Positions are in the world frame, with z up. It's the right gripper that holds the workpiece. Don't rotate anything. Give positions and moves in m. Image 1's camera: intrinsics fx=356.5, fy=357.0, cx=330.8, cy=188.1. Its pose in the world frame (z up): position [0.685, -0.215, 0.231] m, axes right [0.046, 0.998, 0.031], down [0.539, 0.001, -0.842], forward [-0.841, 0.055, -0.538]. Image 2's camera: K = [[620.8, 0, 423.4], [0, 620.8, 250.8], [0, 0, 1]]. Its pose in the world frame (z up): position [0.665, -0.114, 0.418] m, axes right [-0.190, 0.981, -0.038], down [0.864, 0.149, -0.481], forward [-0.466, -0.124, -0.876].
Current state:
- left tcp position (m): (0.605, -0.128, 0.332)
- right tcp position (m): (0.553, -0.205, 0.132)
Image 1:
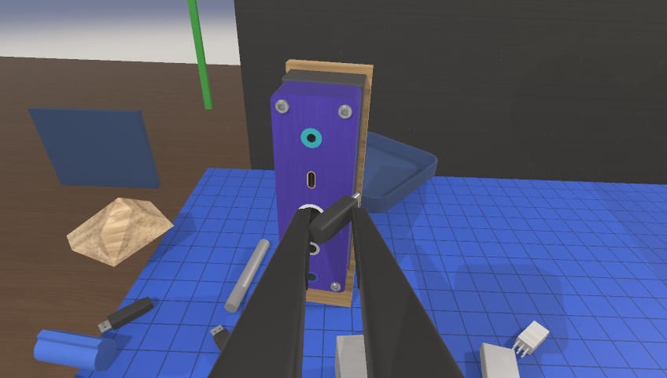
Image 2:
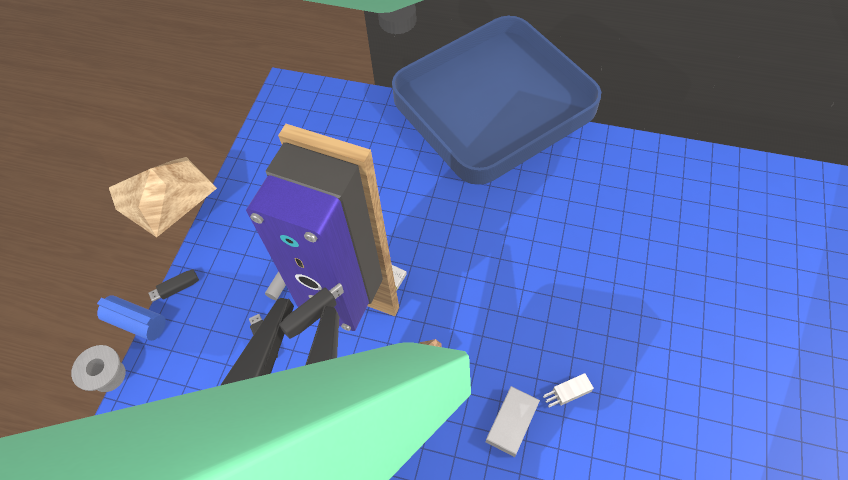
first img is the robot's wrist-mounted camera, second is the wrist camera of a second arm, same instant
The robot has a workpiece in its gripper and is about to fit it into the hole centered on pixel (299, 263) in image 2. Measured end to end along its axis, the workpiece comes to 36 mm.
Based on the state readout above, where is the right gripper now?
(0.553, -0.205, 0.132)
